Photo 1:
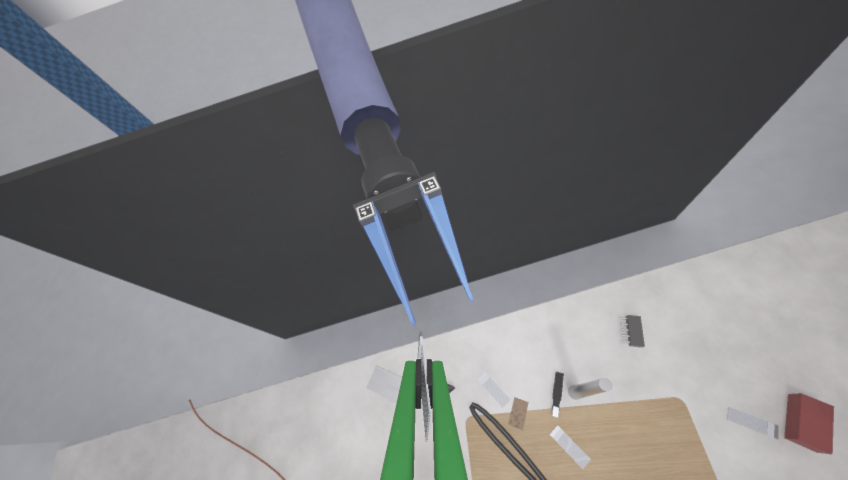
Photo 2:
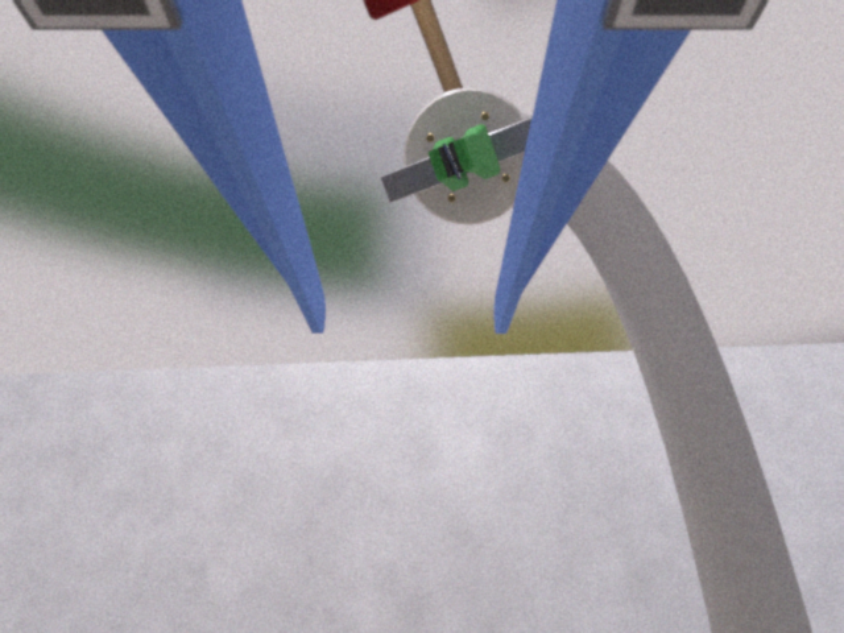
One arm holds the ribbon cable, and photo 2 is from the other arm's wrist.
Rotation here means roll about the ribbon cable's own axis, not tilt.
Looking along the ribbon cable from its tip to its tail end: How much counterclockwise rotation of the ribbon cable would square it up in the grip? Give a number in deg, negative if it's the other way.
-4
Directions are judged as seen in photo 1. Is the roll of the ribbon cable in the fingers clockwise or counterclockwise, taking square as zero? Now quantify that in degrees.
clockwise, 4°
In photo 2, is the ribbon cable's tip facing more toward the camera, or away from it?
toward
